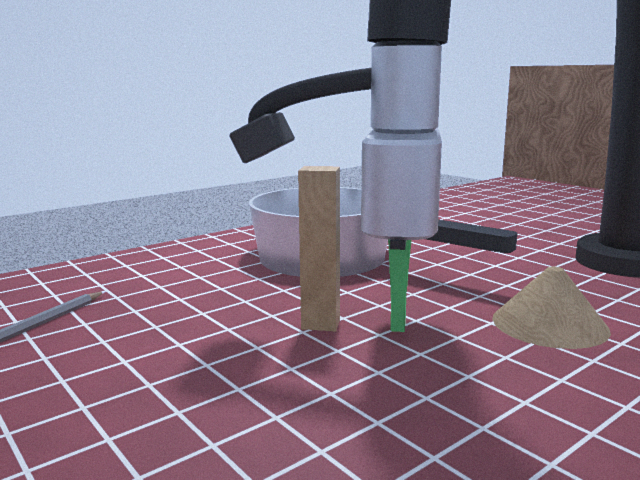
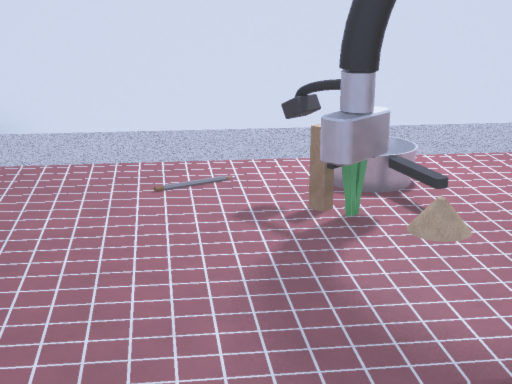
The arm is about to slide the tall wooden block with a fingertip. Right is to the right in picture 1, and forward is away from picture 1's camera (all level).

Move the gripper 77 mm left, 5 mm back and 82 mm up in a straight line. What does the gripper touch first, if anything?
The tall wooden block
